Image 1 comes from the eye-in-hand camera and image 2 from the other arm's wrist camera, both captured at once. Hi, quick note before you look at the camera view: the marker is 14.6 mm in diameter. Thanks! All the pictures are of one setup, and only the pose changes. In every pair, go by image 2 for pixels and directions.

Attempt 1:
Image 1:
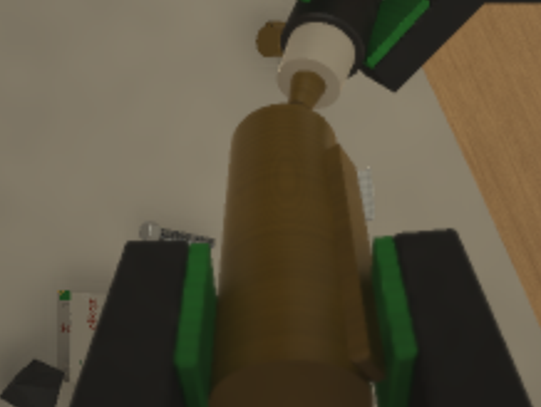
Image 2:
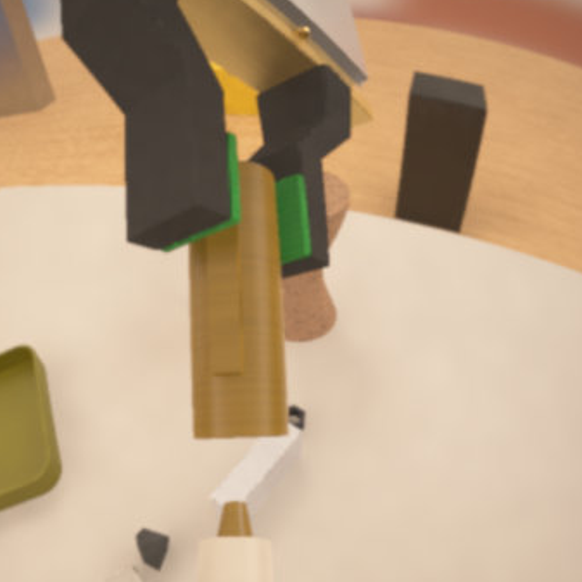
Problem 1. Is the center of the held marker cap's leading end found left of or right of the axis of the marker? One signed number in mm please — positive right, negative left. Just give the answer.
1
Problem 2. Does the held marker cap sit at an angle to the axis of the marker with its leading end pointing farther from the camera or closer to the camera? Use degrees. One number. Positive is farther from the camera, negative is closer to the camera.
21
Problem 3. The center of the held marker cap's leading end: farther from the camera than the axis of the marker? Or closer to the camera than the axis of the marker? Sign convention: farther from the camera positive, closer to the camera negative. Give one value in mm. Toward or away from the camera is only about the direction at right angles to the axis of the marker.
-2
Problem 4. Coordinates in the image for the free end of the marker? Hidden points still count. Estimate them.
(235, 503)

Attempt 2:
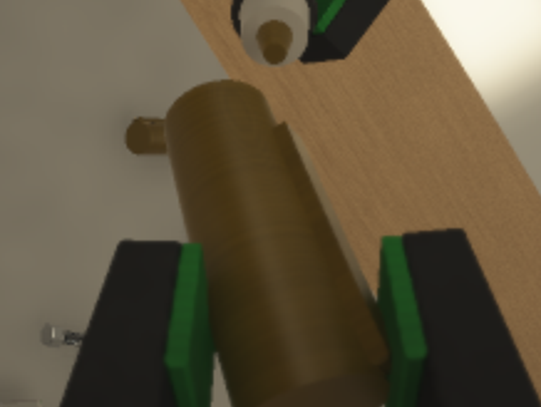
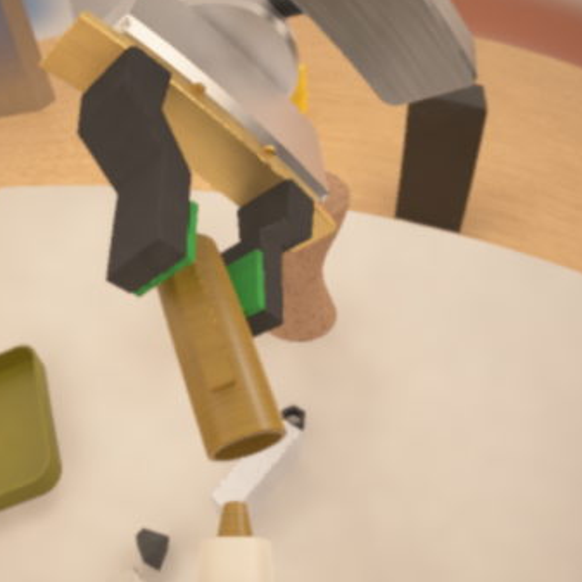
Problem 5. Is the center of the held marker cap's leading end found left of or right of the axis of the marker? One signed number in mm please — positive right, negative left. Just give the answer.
3
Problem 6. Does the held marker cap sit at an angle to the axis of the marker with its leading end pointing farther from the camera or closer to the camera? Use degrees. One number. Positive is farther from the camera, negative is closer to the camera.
5
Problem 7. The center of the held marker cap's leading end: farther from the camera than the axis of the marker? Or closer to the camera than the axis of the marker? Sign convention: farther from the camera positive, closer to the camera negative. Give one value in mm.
11
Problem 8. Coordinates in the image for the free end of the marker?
(235, 503)

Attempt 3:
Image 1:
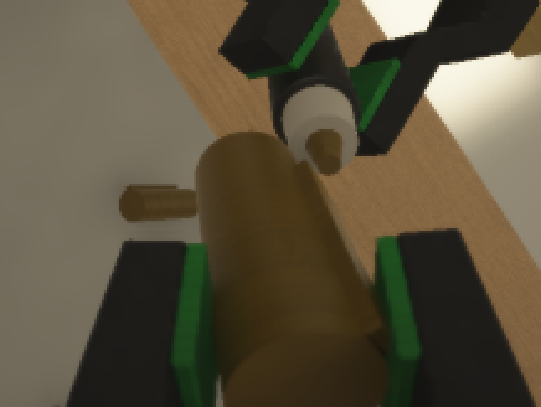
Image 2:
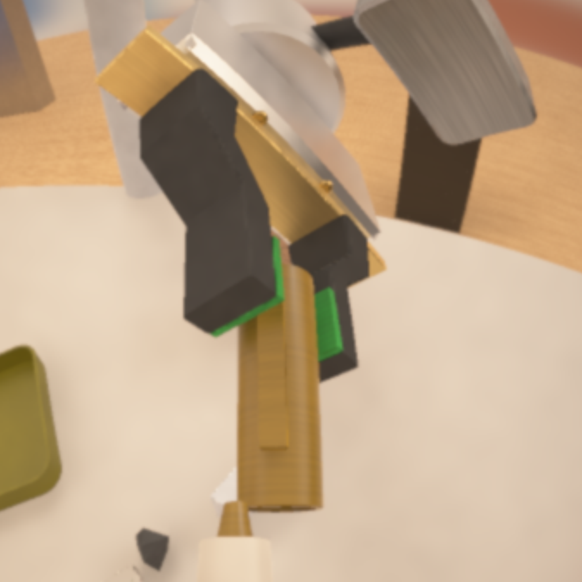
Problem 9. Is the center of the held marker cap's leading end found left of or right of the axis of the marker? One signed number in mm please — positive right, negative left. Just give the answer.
9
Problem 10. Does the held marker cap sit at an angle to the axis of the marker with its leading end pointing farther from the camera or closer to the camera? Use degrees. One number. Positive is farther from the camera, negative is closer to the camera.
8
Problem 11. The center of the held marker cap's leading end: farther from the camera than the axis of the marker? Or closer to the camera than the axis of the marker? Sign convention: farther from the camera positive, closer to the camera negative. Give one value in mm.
12
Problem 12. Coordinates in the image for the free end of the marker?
(235, 503)

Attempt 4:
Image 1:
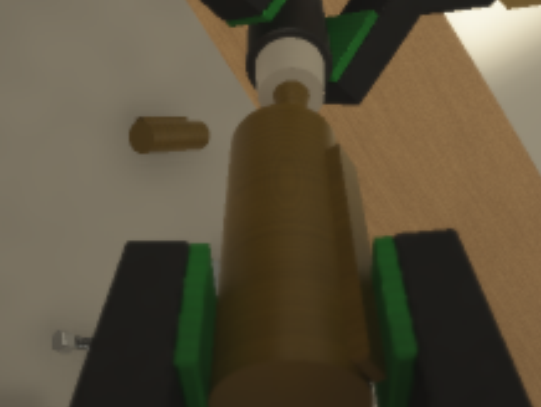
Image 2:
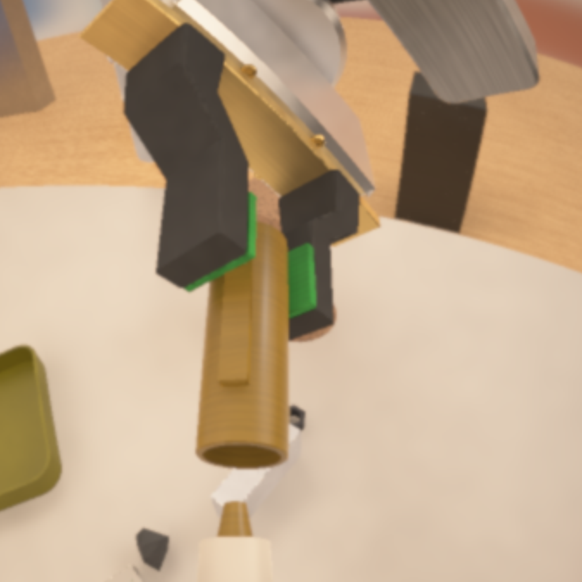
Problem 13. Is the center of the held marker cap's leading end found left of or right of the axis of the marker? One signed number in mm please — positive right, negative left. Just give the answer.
1
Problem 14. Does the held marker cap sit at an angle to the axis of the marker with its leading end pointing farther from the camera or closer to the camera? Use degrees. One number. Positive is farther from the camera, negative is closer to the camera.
2
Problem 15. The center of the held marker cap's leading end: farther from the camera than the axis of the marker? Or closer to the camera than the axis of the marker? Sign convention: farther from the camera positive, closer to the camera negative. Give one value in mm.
1
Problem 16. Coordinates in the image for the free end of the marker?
(235, 503)

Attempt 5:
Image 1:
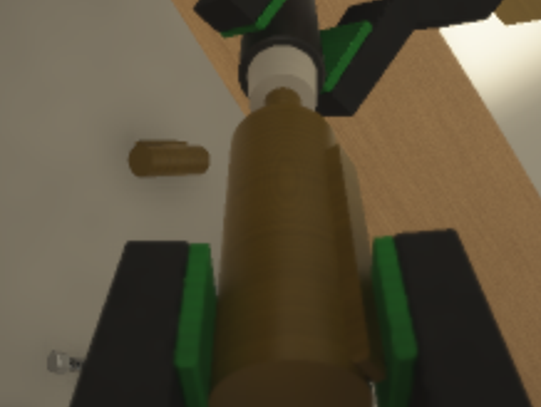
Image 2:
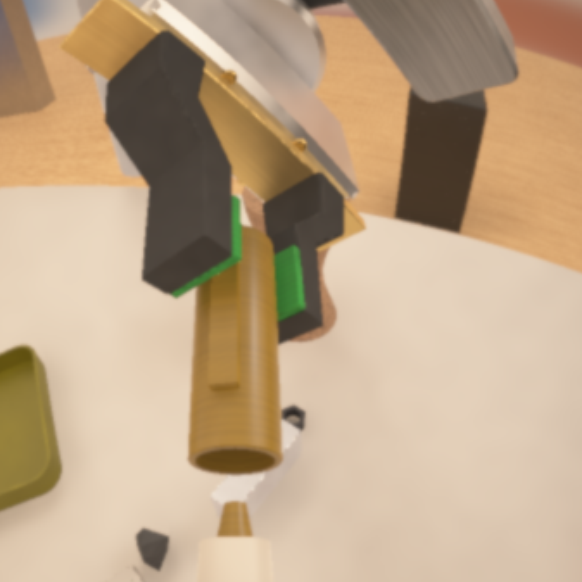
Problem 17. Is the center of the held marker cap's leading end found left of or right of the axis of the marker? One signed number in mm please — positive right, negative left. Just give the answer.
0
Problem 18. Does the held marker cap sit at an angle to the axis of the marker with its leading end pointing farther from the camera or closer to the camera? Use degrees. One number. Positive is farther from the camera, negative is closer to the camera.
0
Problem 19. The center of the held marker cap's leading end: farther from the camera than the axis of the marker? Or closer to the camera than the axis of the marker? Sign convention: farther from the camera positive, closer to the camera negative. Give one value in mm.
0
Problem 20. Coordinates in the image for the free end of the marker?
(235, 503)
